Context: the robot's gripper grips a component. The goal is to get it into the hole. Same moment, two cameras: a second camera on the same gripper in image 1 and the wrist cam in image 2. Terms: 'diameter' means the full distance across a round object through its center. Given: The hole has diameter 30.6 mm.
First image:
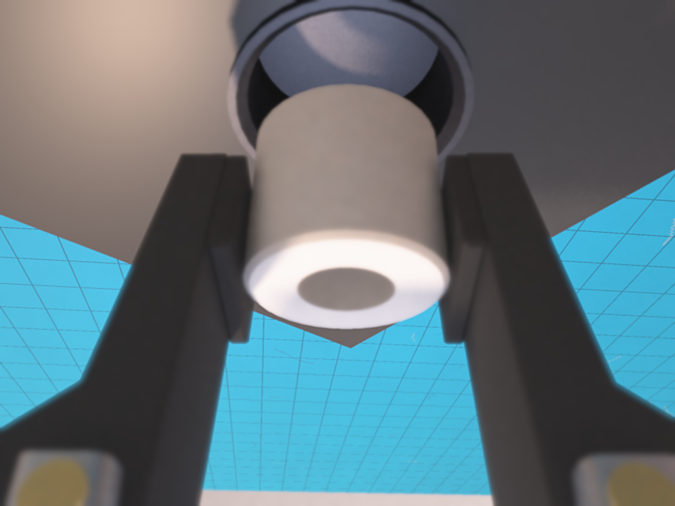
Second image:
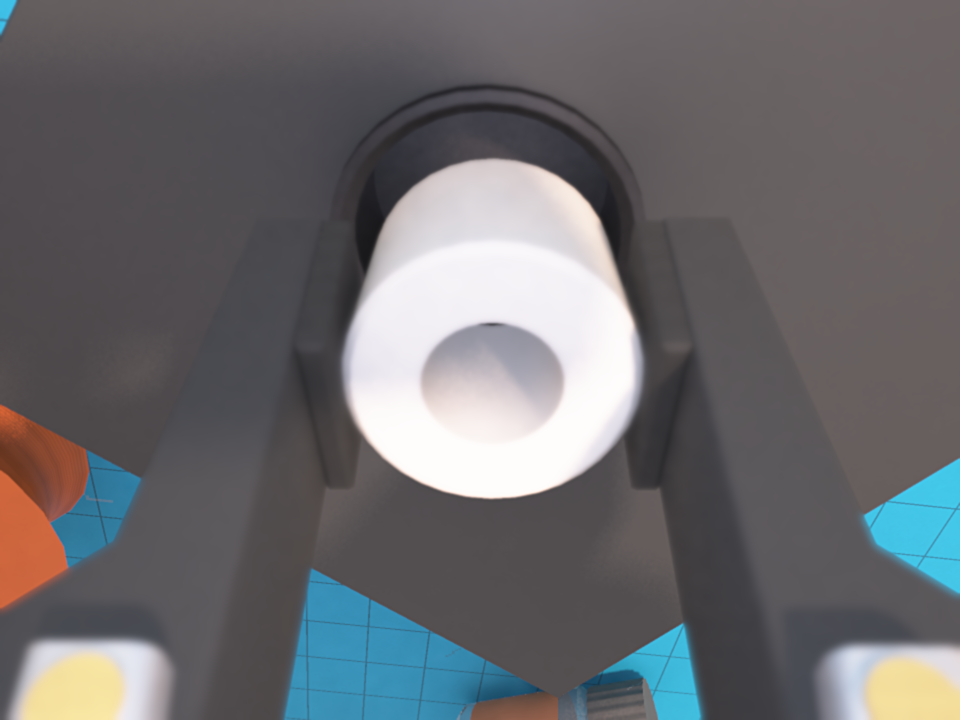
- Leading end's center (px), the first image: (346, 151)
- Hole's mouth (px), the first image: (350, 112)
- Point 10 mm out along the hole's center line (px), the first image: (352, 160)
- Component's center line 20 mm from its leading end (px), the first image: (346, 276)
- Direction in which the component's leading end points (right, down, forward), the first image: [0.01, -0.86, 0.51]
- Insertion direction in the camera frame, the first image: [-0.01, -0.80, 0.59]
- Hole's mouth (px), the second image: (486, 248)
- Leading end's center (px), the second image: (492, 275)
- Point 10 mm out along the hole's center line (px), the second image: (484, 294)
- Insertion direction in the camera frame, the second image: [0.03, -0.59, 0.80]
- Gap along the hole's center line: 7 mm
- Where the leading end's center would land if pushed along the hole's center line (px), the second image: (493, 242)
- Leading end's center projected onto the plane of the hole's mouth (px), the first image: (345, 116)
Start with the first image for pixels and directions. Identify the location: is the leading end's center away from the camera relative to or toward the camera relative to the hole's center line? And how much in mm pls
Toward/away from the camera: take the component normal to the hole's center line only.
Away, 1 mm
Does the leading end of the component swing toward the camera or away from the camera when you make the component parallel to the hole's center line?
Away
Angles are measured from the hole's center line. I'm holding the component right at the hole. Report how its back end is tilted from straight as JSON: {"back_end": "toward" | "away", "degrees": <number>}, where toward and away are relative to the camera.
{"back_end": "away", "degrees": 6}
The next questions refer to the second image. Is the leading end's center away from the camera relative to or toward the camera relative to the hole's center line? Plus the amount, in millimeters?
Toward, 1 mm
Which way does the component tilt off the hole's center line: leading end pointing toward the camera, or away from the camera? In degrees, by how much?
Away, 6°
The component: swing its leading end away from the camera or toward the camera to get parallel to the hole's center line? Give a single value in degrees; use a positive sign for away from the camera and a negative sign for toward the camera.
-6
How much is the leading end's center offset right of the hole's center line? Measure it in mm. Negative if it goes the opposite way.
1
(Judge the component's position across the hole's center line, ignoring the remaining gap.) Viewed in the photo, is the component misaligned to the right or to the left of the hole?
Right
